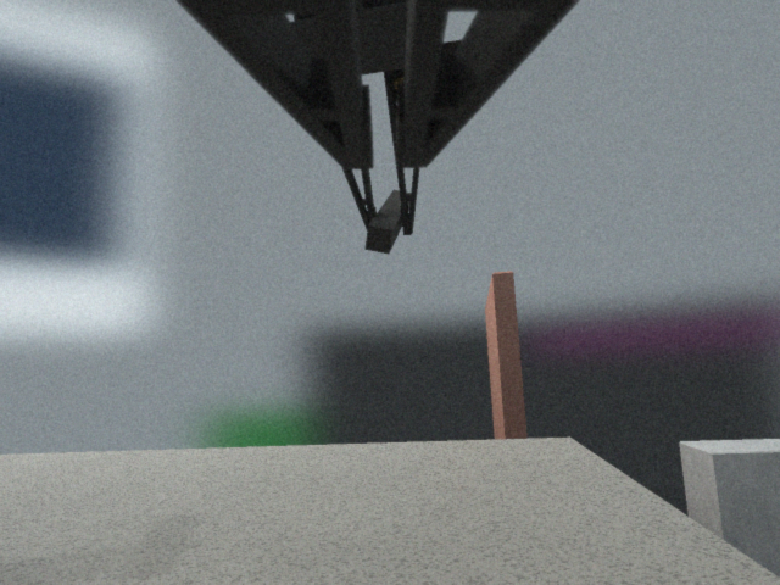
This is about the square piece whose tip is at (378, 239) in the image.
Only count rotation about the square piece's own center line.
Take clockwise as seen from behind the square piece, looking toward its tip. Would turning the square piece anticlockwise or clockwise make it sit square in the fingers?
Clockwise
